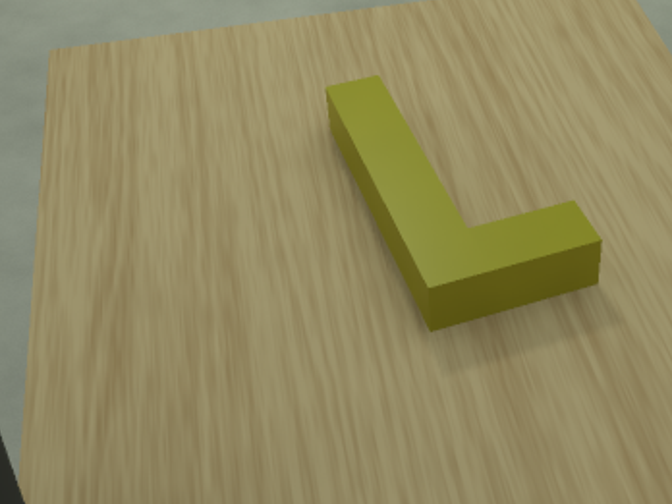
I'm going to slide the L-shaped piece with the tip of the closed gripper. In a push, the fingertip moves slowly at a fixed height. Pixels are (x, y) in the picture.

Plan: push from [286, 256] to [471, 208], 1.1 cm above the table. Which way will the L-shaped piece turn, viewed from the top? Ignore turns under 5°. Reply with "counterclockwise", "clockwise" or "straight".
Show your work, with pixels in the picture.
In the picture, it goes mostly right.
The center of mass is at [433, 207].
The push's line passes below the center of mass.
Pushing right, below the center of mass, turns it counterclockwise.
Answer: counterclockwise
